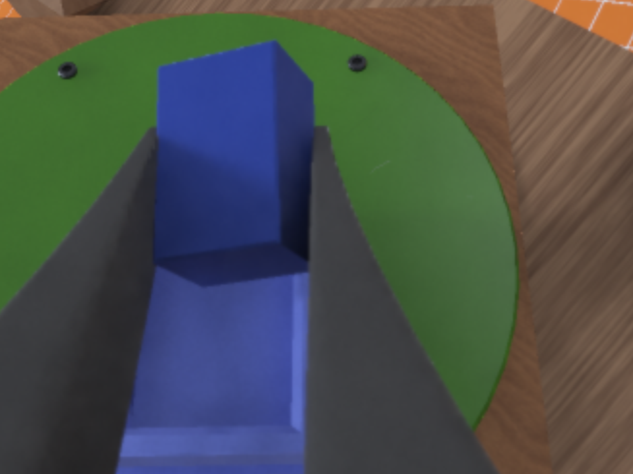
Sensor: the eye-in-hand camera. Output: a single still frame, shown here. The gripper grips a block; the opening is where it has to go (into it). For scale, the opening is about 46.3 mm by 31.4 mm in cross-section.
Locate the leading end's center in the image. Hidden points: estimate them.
x=260, y=184
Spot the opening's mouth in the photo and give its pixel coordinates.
x=213, y=308
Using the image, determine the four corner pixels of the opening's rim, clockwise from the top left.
x=145, y=208, x=294, y=205, x=290, y=422, x=122, y=425
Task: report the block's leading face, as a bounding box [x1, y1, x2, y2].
[206, 86, 318, 285]
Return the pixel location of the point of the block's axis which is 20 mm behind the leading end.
x=214, y=148
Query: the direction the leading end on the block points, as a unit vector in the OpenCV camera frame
[0.35, 0.32, 0.88]
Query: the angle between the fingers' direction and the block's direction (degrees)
58.1°
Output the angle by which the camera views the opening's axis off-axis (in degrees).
25.0°
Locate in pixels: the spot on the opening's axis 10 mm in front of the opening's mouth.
x=206, y=287
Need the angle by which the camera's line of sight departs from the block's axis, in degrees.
31.8°
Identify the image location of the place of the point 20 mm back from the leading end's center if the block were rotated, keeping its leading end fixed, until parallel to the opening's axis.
x=249, y=127
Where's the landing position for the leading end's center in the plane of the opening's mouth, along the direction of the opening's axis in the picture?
x=265, y=210
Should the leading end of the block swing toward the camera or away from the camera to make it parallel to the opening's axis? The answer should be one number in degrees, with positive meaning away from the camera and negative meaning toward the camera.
-4.9
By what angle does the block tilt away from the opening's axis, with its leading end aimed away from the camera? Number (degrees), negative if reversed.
4.9
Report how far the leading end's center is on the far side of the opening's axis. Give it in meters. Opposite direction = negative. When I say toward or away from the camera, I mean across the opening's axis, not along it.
0.0187
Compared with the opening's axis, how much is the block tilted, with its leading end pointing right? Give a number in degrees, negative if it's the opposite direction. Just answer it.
20.8
